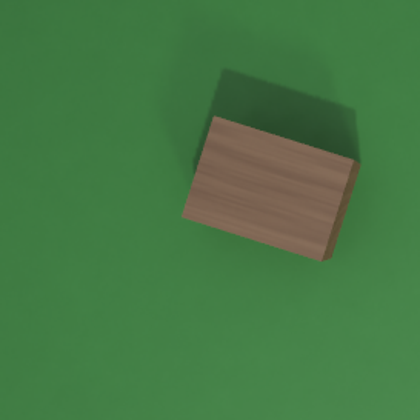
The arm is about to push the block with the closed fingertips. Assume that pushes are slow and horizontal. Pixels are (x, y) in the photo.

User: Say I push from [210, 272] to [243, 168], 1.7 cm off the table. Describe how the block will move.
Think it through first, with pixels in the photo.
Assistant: In the photo, it goes mostly up.
The center of mass is at [274, 189].
The push's line passes left of the center of mass.
Pushing up, left of the center of mass, turns it clockwise.
Answer: It slides, and turns clockwise by about 35° (seen from above).
